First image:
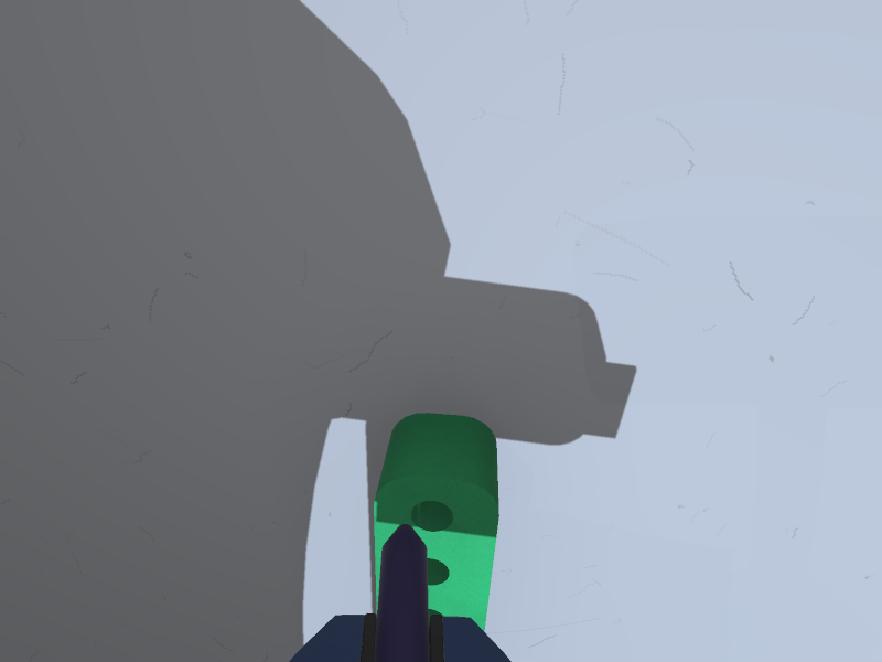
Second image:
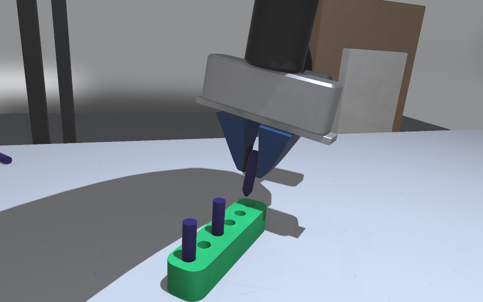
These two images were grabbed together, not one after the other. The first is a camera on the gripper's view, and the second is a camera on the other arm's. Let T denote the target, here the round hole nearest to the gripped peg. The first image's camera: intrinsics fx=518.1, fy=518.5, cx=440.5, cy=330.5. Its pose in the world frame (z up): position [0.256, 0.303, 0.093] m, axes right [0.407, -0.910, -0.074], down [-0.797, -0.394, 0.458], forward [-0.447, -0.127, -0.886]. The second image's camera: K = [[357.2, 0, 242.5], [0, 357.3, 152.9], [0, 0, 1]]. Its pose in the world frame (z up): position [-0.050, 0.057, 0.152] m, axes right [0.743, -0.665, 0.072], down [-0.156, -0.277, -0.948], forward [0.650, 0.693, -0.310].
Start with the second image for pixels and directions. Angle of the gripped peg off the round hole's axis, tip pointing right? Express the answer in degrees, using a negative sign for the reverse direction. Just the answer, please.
-6
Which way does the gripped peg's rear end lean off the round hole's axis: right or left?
Right
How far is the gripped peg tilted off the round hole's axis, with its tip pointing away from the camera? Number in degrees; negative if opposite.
2
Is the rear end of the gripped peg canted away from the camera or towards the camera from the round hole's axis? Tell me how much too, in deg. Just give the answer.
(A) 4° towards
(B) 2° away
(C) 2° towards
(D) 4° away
C
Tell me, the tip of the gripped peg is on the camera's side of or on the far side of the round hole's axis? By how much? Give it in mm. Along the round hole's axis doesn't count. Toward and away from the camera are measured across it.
5 mm to the far side
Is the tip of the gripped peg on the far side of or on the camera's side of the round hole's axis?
Far side
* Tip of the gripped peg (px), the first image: [405, 529]
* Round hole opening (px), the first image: [432, 516]
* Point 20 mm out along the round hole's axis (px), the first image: [423, 591]
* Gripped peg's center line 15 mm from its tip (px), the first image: [403, 588]
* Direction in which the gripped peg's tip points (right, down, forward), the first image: [-0.04, -0.45, 0.89]
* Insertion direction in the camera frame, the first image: [0.07, -0.46, 0.89]
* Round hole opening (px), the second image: [249, 204]
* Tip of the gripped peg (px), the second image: [246, 195]
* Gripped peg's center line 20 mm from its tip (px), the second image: [250, 176]
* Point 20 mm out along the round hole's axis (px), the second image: [251, 185]
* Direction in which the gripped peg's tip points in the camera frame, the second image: [-0.18, 0.92, 0.34]
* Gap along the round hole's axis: 7 mm
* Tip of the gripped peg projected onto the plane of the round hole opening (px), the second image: [245, 202]
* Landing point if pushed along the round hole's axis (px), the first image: [409, 506]
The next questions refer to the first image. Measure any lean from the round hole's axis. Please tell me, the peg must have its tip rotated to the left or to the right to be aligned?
To the right.
